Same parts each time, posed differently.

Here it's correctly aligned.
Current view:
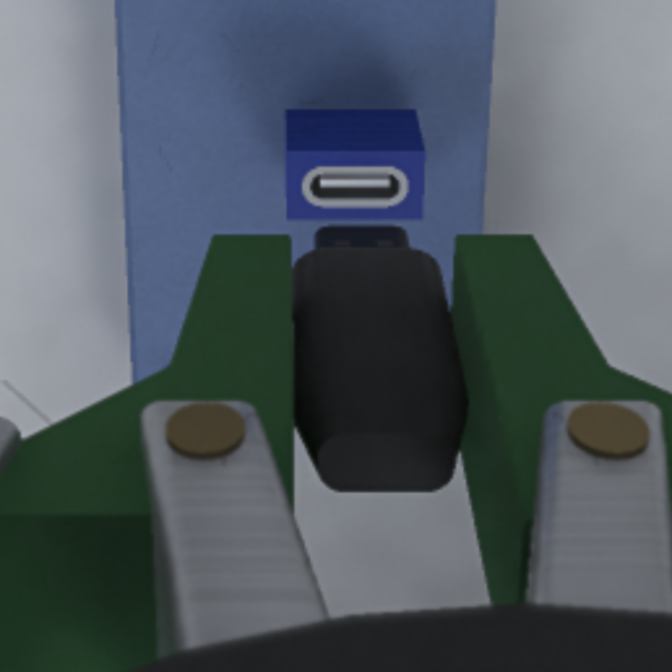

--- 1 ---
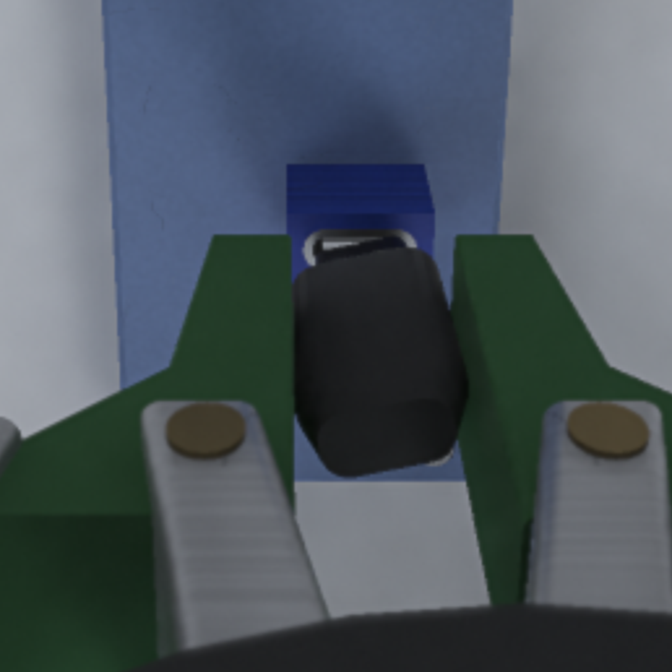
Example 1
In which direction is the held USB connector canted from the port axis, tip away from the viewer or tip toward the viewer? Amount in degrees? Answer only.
away, 6.9°
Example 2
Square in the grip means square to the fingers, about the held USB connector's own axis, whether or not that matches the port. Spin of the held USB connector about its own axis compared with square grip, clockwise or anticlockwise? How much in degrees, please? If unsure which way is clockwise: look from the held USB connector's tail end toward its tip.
anticlockwise, 12.3°
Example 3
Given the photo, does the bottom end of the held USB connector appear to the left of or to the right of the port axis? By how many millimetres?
0.0 mm
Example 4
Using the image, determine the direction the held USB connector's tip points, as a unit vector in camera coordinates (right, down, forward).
[0.00, -0.23, 0.97]
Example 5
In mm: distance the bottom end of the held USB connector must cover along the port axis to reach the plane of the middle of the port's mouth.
0.9 mm

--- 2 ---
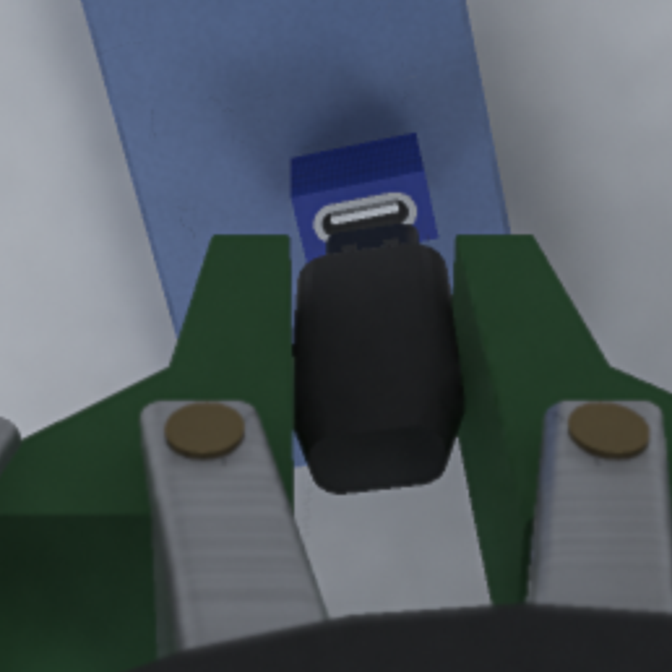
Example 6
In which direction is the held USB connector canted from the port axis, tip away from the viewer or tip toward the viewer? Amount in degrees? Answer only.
toward, 1.4°
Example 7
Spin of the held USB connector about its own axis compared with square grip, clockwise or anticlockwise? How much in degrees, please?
anticlockwise, 10.6°
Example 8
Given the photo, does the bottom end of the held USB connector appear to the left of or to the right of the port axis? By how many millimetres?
right, 0.4 mm
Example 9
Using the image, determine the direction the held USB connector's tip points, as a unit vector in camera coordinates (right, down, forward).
[0.05, -0.33, 0.94]
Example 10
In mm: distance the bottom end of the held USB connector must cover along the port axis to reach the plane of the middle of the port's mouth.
10.9 mm

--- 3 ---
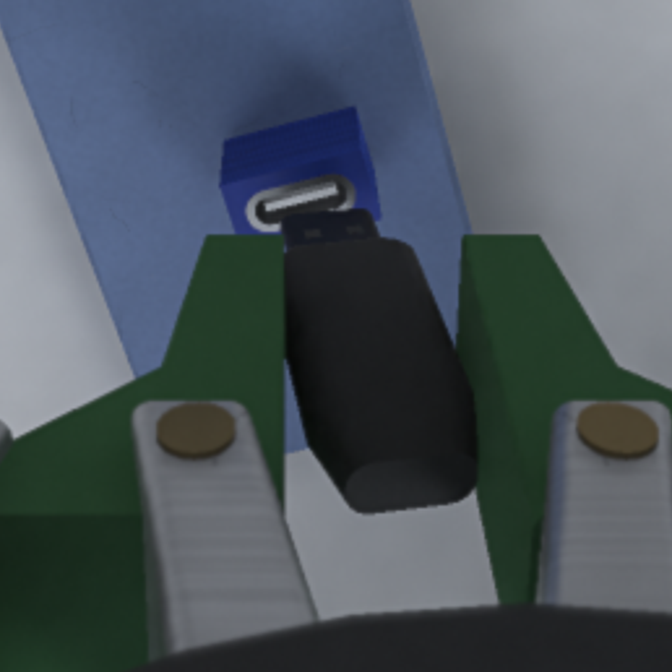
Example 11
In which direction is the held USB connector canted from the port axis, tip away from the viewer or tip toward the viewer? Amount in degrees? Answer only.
toward, 7.6°
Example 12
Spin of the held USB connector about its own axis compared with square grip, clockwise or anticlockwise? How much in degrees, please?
clockwise, 0.6°
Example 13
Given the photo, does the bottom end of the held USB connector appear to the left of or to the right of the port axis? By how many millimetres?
right, 2.1 mm
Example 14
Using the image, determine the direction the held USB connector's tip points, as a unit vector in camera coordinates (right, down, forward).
[-0.16, -0.45, 0.88]
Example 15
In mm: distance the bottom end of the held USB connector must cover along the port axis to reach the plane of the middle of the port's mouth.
3.0 mm

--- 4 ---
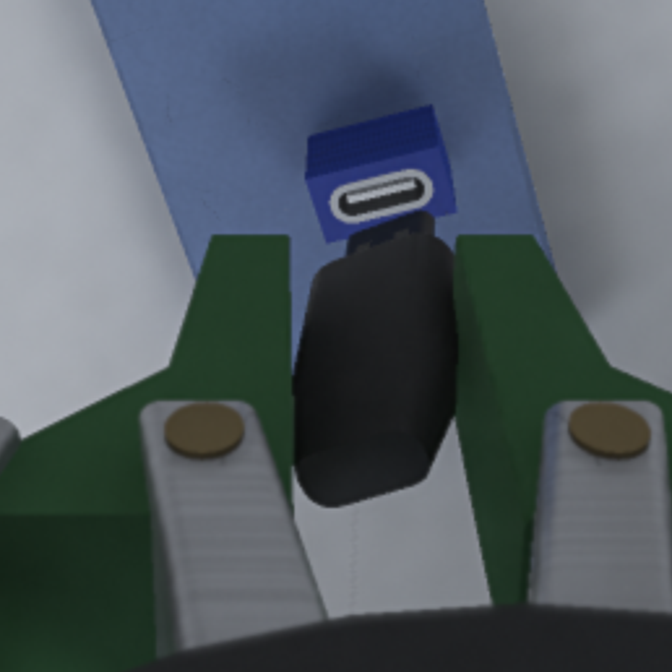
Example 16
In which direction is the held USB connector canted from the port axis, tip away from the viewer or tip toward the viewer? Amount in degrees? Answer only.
toward, 1.2°
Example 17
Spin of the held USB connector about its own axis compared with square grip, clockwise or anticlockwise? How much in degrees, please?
anticlockwise, 26.7°
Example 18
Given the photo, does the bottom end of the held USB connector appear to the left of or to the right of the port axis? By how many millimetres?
right, 0.8 mm
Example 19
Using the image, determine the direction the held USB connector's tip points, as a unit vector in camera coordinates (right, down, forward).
[0.14, -0.38, 0.92]
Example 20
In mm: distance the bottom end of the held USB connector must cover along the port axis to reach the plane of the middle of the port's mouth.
10.4 mm
